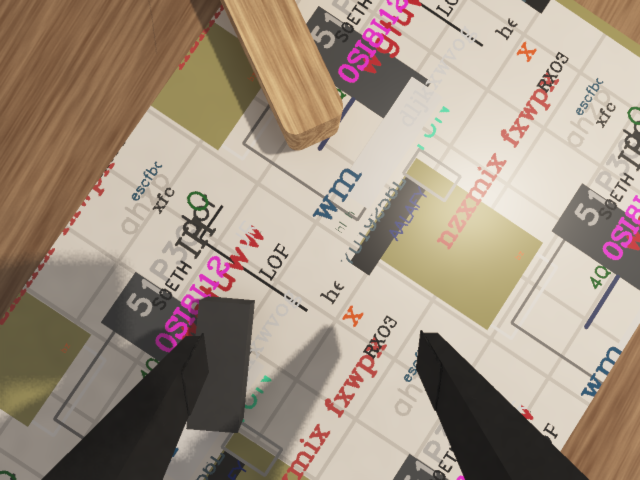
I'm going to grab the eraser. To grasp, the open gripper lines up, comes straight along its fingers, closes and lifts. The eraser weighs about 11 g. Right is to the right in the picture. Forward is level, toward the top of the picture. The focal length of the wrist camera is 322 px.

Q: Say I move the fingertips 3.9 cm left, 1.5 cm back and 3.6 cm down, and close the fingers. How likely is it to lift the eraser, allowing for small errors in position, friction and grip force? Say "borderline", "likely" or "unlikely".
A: likely

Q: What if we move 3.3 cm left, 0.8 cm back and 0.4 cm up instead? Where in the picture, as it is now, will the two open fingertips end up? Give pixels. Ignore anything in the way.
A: (91, 383) and (314, 379)

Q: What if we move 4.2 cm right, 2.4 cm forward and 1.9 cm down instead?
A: (334, 271) and (509, 270)
